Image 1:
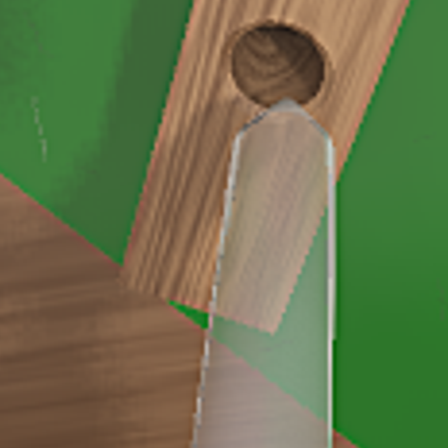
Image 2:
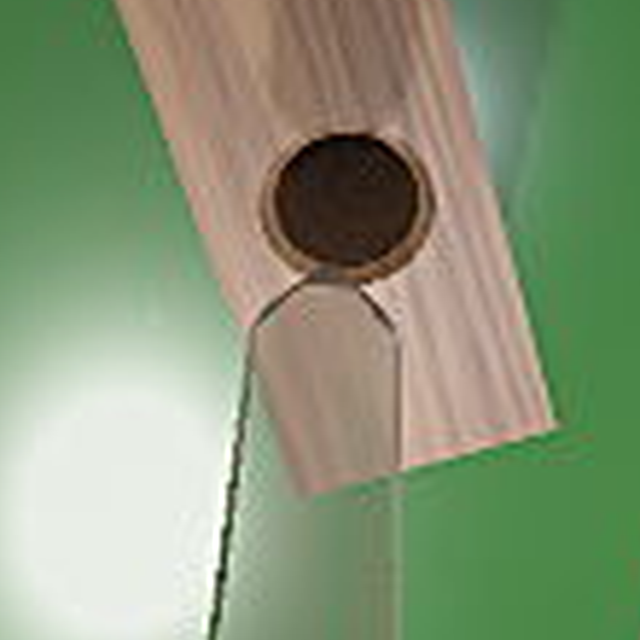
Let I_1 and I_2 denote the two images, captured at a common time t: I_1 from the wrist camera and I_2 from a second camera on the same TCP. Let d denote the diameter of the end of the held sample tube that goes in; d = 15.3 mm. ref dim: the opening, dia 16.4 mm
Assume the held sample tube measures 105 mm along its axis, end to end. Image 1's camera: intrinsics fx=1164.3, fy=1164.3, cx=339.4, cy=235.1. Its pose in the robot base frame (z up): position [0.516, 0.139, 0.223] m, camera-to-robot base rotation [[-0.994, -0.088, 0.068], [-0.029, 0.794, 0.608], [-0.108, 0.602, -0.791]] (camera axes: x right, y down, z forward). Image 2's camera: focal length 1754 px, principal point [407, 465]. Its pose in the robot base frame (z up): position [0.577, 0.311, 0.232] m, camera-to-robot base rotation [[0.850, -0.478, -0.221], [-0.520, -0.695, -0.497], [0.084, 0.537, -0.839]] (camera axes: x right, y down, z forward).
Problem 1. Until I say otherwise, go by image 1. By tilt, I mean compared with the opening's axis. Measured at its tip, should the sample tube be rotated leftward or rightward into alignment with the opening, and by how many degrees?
Rightward, 5.8°

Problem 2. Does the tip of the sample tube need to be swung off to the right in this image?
Yes.

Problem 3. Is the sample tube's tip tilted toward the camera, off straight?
No.

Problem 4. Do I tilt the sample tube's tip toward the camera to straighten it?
Yes.

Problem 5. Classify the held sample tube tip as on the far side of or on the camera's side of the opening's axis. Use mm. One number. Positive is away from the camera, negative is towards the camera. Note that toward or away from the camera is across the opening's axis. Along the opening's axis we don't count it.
-1.7

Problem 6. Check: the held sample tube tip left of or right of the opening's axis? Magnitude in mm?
3.4 mm right

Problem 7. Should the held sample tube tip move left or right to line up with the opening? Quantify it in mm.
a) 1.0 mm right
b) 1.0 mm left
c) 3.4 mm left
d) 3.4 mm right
c

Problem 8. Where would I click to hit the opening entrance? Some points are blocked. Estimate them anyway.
[275, 73]

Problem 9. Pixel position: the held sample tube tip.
[286, 109]

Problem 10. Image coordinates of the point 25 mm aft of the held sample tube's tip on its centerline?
[280, 198]

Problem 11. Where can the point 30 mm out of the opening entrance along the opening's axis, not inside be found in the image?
[244, 172]

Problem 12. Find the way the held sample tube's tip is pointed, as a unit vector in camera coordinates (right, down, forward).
[0.00, -0.60, 0.80]

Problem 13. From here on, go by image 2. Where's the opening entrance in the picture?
[347, 207]

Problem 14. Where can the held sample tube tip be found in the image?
[329, 280]

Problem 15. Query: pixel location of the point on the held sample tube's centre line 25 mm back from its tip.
[319, 415]

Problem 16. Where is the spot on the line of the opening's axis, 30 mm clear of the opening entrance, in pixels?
[364, 335]

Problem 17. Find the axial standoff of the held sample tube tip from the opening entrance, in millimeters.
12.5

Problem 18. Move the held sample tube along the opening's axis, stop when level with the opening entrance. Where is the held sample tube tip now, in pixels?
[323, 230]

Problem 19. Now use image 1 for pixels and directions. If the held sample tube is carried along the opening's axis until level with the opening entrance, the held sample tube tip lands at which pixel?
[297, 70]

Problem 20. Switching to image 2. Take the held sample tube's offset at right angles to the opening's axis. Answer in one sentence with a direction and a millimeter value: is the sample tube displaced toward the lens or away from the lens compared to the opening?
It is displaced 2.4 mm away from the lens.

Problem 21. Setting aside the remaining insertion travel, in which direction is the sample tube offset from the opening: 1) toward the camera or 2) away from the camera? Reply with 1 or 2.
2
